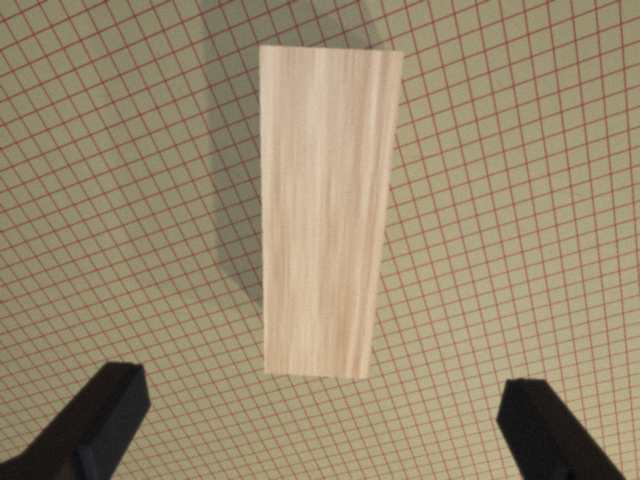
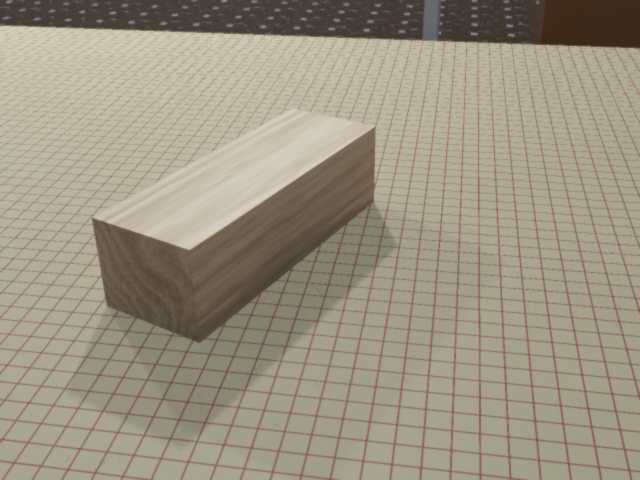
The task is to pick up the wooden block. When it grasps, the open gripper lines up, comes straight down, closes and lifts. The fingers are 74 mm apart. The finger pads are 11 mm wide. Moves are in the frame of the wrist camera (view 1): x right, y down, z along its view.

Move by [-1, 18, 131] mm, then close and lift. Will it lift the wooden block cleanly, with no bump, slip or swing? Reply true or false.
true
